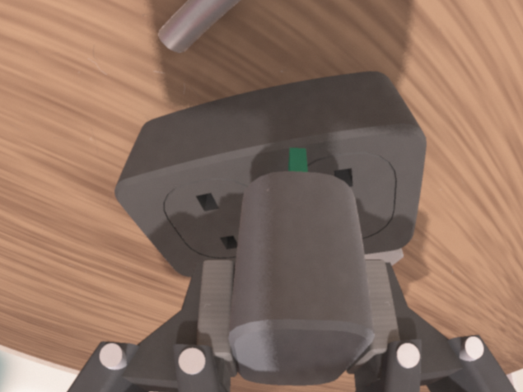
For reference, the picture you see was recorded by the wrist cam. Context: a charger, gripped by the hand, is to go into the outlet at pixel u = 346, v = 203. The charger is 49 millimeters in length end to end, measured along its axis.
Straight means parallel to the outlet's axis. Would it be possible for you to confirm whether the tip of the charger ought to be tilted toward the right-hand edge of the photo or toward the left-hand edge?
It ought to be tilted toward the left-hand edge.

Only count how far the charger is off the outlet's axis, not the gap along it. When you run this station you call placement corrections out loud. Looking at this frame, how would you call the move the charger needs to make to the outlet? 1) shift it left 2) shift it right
2

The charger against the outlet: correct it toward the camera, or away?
away

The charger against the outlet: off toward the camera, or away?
toward the camera

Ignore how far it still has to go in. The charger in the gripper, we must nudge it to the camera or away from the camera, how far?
Away from the camera, 16.2 mm.

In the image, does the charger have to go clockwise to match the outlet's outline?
No.

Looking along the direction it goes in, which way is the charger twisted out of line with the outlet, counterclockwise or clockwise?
It's twisted 15° clockwise out of line.

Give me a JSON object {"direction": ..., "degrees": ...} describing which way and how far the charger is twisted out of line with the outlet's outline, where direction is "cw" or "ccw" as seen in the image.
{"direction": "cw", "degrees": 15}
